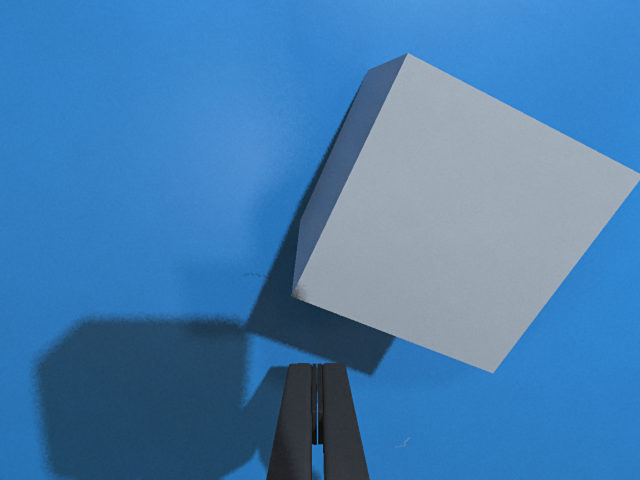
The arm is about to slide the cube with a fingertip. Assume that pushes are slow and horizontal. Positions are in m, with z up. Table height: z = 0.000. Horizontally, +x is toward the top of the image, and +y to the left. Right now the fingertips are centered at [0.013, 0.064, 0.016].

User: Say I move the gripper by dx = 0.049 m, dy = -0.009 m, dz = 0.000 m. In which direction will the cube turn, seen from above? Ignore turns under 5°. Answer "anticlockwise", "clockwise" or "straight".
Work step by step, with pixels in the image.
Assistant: The push goes from [317, 378] to [365, 167].
In the image, it goes mostly up.
The center of mass is at [423, 204]. Projected to the push's height, it's at [420, 200].
The push's line passes left of the center of mass.
Pushing up, left of the center of mass, turns it clockwise.
Answer: clockwise
